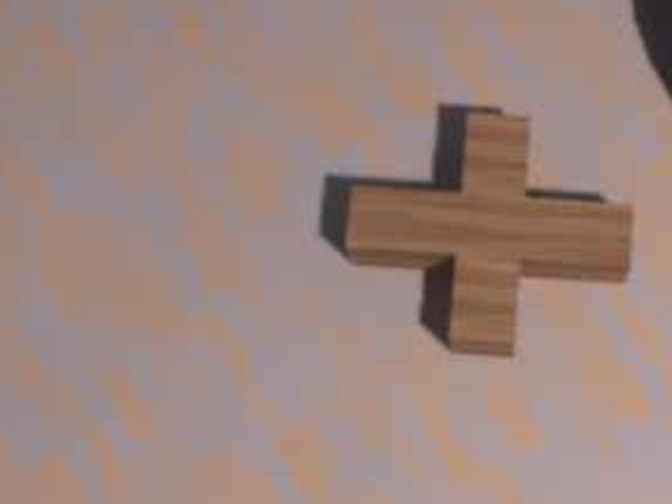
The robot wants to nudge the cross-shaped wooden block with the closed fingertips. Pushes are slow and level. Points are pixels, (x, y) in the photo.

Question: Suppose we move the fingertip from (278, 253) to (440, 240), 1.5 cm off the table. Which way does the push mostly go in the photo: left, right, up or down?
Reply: right

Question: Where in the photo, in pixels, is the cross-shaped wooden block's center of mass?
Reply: (490, 235)

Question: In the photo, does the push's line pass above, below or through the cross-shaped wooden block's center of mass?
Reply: Through it

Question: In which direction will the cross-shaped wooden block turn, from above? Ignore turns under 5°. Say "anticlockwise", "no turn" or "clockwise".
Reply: no turn
